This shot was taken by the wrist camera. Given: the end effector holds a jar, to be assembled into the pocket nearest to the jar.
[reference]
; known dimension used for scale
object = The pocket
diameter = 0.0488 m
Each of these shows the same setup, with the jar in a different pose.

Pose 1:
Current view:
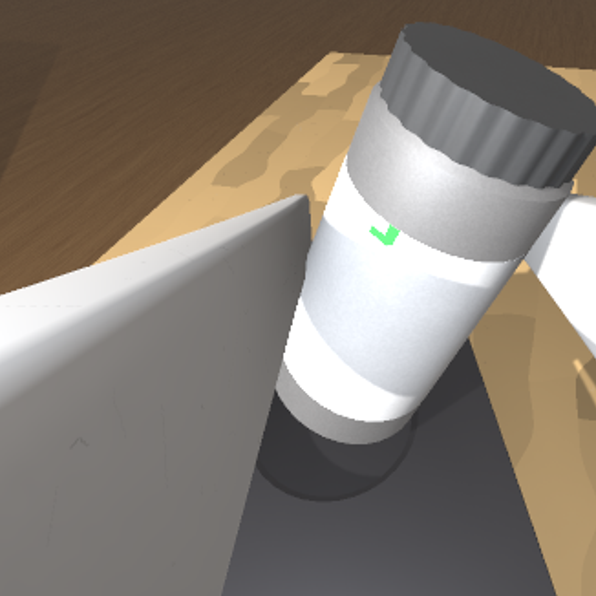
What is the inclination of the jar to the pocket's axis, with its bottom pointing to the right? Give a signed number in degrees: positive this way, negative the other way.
-22
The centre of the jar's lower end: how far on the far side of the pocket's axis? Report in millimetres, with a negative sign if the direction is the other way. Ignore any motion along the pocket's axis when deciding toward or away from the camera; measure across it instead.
4.3
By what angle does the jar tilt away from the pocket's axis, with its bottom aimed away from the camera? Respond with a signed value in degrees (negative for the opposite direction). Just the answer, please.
4
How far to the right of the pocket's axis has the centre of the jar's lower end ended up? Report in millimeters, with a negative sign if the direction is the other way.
5.2
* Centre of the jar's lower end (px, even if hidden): (344, 371)
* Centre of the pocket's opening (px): (332, 410)
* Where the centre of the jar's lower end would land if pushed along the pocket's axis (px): (347, 395)

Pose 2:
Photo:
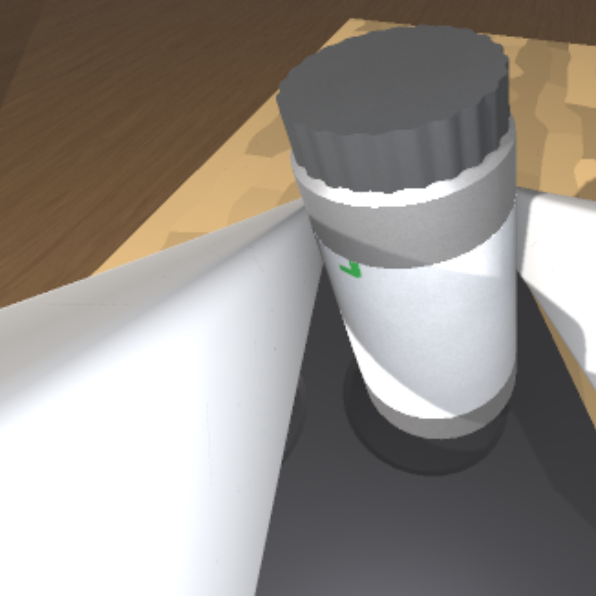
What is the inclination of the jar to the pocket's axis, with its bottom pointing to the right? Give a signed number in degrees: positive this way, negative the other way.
10
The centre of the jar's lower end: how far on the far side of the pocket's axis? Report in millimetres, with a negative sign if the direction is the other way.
2.7
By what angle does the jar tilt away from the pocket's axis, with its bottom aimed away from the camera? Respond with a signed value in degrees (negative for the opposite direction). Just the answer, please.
3
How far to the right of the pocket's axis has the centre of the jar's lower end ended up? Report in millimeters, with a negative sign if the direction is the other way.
3.4
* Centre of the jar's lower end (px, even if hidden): (438, 367)
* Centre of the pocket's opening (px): (425, 389)
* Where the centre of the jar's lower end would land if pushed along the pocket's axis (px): (436, 384)

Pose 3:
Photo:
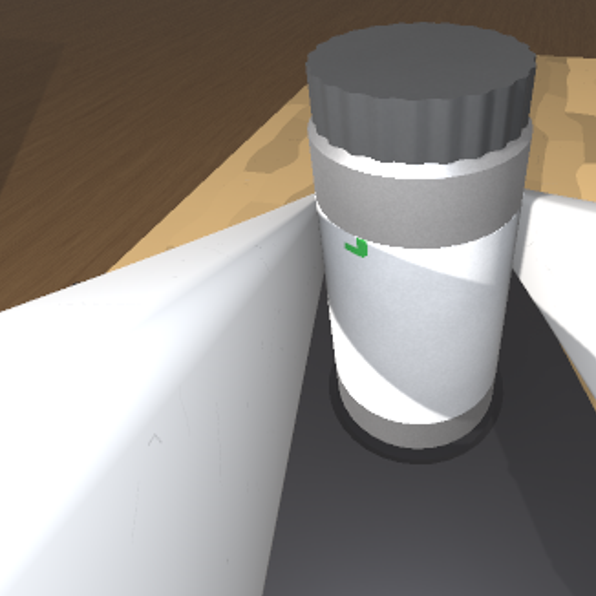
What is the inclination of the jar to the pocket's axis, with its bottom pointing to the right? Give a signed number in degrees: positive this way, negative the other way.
0
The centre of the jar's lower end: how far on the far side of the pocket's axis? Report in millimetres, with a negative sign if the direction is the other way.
0.0
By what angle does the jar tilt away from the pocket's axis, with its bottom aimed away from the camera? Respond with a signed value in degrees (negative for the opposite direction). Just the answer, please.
0
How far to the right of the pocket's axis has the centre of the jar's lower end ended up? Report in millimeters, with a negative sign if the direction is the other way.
0.0
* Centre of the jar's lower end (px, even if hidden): (414, 377)
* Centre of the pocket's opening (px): (414, 378)
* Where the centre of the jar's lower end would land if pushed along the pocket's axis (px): (414, 378)

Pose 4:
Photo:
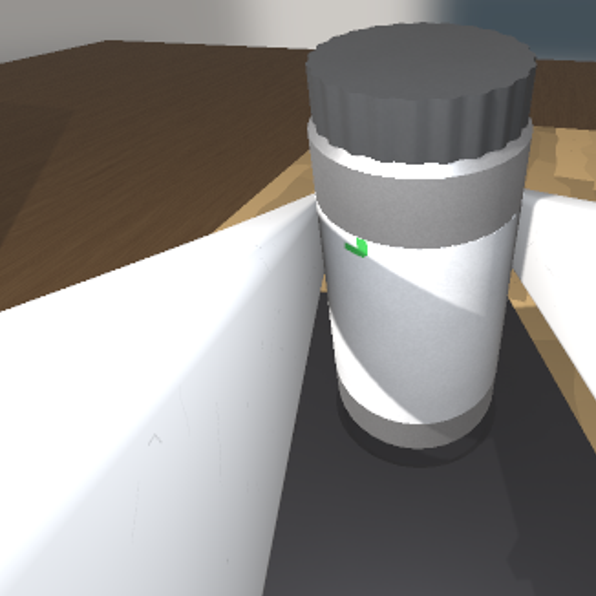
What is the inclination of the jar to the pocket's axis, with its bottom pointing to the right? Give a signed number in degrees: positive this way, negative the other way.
0
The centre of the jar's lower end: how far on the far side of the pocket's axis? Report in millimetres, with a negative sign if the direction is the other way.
-8.3
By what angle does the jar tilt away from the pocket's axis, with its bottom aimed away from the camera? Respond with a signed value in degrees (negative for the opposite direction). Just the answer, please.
8
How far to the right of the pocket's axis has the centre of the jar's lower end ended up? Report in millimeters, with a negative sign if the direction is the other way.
-0.3
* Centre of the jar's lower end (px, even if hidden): (414, 377)
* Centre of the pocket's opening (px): (415, 394)
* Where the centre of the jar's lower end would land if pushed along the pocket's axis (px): (413, 415)

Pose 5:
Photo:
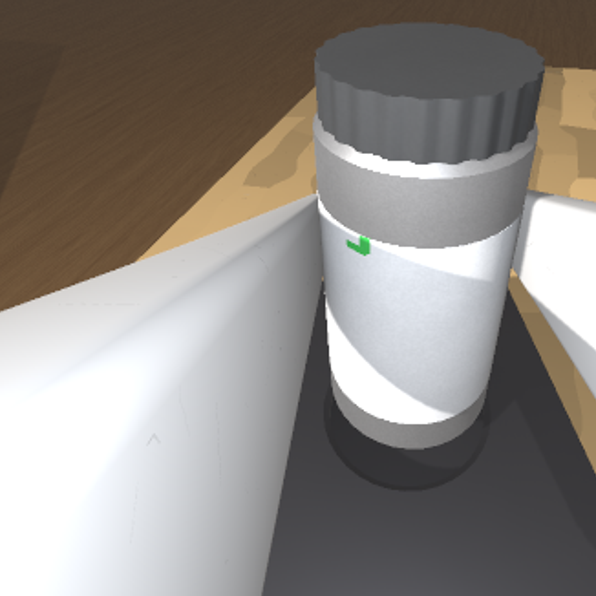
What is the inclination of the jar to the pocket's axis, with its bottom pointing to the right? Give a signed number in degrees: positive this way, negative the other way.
-2
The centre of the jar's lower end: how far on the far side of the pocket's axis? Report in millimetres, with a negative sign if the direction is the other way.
0.7
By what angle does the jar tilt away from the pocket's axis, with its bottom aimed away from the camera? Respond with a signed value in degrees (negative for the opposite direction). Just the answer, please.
0
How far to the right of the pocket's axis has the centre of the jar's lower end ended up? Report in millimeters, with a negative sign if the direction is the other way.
0.6
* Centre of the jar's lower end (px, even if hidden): (408, 378)
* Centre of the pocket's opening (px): (406, 404)
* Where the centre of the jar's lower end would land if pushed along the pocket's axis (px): (408, 402)

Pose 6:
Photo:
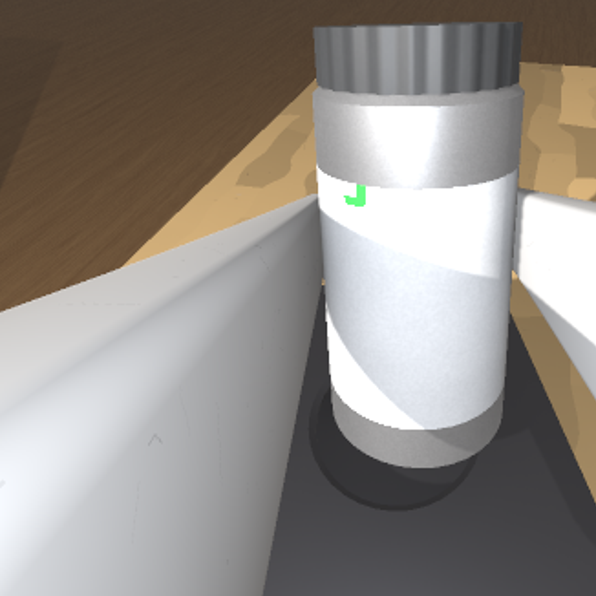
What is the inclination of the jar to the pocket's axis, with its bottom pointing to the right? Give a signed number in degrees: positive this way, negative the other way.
0
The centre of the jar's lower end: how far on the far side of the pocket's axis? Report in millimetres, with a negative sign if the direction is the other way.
-5.3
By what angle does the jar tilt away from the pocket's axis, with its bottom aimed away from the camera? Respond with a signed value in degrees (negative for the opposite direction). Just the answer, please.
-15
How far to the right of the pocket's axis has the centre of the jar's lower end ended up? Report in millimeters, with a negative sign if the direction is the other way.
6.3
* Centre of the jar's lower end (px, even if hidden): (416, 403)
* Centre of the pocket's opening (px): (394, 417)
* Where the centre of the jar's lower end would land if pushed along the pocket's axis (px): (415, 434)

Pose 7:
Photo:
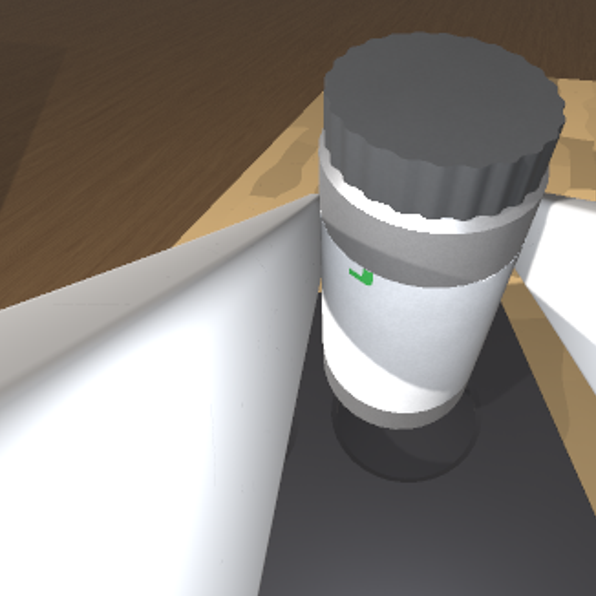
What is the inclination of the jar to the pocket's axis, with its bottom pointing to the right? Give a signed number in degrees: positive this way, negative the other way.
-6
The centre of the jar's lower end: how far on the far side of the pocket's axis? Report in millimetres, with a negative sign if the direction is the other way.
-0.7
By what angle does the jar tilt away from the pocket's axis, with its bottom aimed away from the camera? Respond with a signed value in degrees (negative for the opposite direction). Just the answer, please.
10
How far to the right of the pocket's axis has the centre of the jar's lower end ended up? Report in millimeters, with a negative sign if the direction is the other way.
-3.1
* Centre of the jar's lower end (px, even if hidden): (396, 357)
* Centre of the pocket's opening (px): (405, 405)
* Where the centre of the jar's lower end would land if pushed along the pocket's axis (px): (397, 407)

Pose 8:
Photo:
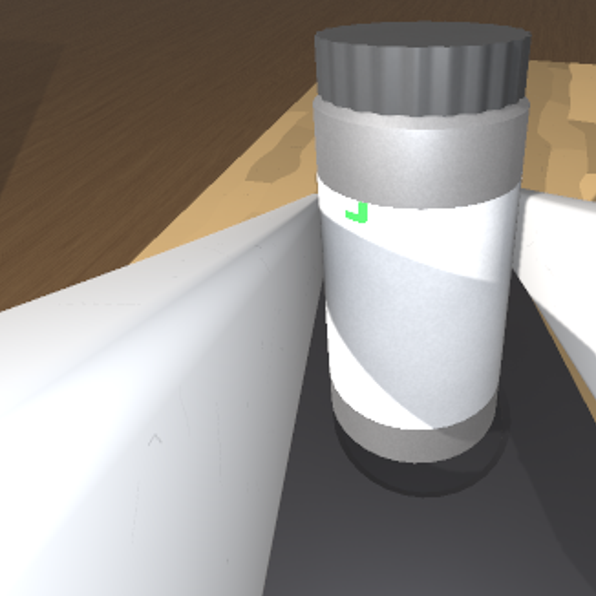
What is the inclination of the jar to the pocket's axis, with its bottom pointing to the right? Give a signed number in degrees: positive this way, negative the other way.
0
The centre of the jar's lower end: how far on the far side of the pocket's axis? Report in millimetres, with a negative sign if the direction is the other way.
-2.4
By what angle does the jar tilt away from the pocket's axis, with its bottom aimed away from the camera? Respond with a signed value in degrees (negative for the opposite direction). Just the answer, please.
-10
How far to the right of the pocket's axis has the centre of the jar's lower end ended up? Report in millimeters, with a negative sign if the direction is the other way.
-2.3
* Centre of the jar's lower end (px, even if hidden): (413, 395)
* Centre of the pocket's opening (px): (420, 405)
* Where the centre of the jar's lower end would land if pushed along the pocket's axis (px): (412, 411)
